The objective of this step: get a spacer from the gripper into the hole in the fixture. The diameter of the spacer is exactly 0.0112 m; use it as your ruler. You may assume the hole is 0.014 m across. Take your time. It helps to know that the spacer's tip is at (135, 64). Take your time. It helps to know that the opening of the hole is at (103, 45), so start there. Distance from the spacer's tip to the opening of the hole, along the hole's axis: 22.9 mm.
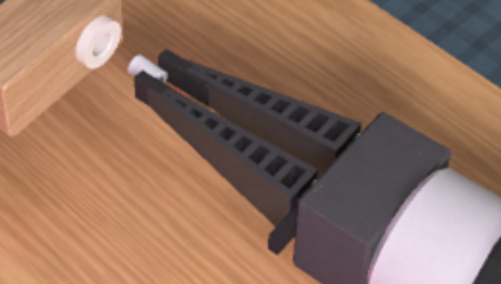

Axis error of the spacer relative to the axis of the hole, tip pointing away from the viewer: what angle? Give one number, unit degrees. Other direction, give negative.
-1

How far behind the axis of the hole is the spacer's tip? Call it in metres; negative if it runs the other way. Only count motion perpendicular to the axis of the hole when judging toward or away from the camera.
-0.0022

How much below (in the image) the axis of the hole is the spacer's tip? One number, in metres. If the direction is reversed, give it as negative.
-0.0007
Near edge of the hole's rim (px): (97, 41)
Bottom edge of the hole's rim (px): (95, 56)
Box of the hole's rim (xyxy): [94, 33, 112, 57]
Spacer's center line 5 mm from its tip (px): (142, 69)
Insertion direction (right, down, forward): [-0.74, -0.48, 0.48]
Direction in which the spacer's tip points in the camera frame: [-0.73, -0.51, 0.45]
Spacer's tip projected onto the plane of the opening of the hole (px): (102, 43)
